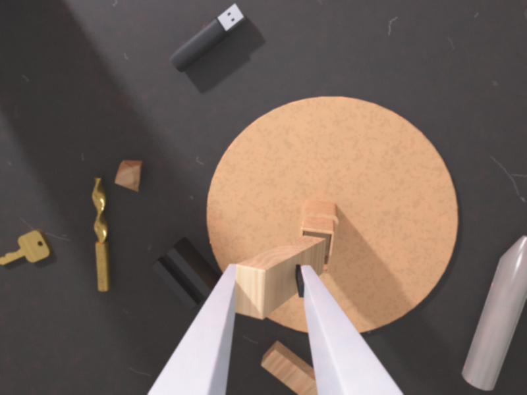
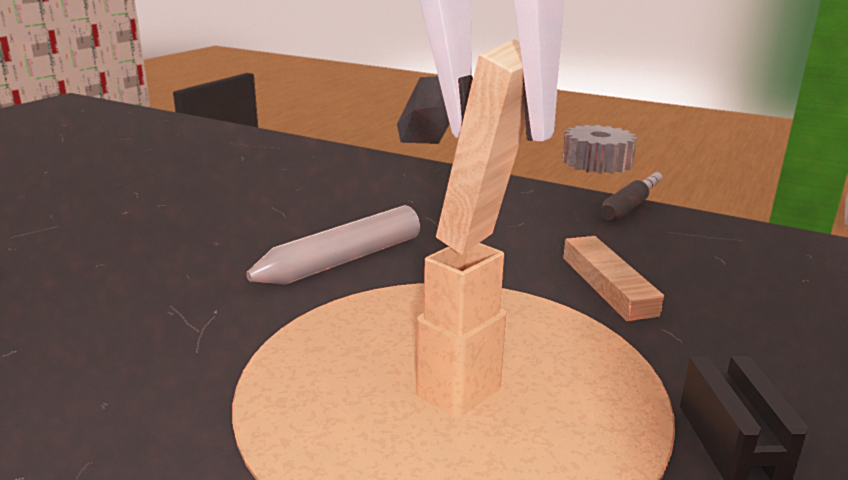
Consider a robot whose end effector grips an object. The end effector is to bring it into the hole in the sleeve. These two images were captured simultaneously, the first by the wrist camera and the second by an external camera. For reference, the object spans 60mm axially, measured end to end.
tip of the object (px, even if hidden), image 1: (314, 253)
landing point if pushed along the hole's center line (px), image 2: (463, 256)

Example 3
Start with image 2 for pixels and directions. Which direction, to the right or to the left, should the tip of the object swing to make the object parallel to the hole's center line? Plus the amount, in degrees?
right, 10 degrees
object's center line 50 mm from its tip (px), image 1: (263, 283)
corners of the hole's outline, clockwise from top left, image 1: (303, 230), (331, 234), (327, 271), (299, 267)
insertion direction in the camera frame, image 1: [0.17, -0.21, 0.96]
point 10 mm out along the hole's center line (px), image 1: (314, 259)
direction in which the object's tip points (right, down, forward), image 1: [0.45, -0.06, 0.89]

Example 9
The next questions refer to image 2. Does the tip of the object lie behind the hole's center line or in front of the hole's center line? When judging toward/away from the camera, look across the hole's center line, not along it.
in front

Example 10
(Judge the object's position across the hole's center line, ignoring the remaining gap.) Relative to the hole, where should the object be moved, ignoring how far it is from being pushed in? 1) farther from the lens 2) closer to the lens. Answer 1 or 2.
1
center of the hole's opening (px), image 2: (464, 254)
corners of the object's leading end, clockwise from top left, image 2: (438, 238), (466, 219), (489, 234), (461, 254)

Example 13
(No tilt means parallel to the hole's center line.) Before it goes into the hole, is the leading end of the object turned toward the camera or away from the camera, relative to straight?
away

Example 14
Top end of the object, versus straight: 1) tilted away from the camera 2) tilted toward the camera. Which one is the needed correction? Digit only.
1

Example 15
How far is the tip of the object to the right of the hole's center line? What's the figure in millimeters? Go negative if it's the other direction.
0
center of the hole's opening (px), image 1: (315, 251)
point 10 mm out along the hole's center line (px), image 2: (466, 224)
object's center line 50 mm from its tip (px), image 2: (503, 89)
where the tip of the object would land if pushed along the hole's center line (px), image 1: (314, 248)

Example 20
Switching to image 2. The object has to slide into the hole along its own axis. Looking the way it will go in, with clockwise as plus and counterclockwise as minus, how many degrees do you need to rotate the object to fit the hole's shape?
+3°
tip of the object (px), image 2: (464, 236)
